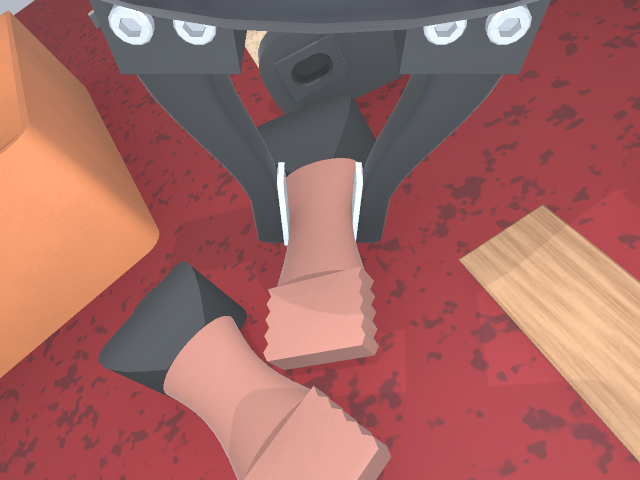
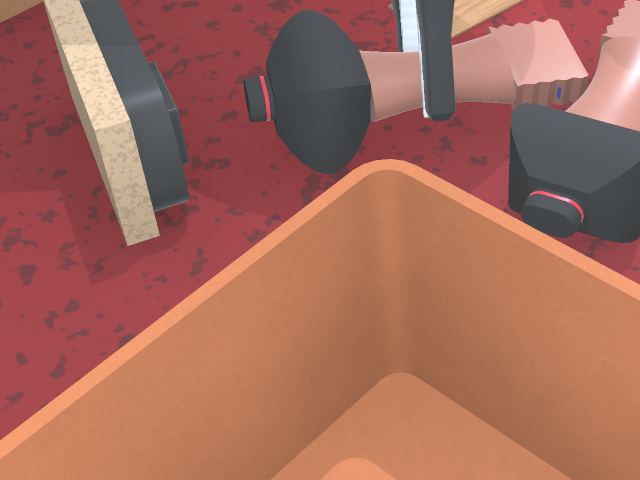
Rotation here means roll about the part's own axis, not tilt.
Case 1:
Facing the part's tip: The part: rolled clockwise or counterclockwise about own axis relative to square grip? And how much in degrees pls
clockwise, 27°

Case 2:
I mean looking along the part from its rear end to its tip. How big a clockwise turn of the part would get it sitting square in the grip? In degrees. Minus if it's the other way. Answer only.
27

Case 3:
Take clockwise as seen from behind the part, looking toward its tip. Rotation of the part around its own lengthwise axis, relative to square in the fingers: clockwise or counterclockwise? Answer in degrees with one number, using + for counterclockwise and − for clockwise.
27

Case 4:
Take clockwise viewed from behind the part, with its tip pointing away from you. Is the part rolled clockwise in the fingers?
no
